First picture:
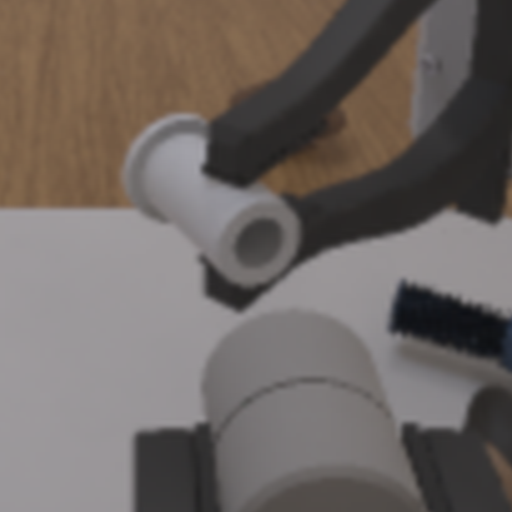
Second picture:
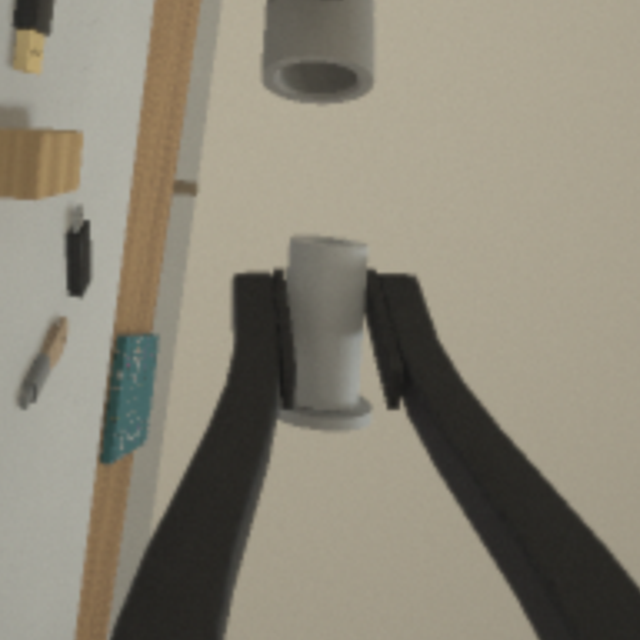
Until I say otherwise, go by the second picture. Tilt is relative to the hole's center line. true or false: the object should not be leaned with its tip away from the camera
false
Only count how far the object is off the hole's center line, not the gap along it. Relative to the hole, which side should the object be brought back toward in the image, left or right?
Left
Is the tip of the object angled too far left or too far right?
Too far right
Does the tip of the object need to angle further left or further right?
Further left
